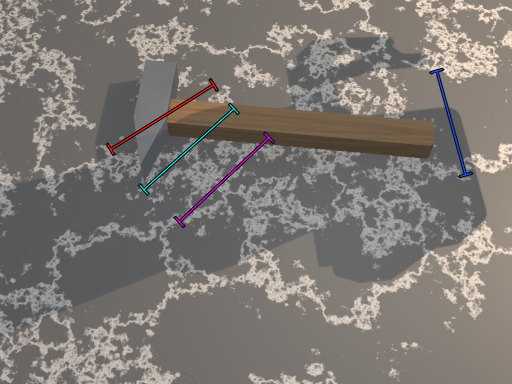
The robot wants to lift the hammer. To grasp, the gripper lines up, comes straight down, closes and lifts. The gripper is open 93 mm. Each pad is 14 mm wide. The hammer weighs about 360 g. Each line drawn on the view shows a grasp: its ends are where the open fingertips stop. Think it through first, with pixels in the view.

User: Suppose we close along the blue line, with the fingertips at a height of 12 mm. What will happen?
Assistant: Open fingertips: (436, 71) and (465, 174)
Way in: clear.
Between the pads: nothing. They close 8 mm to the side of it.
Answer: The fingers miss it, and close on air.
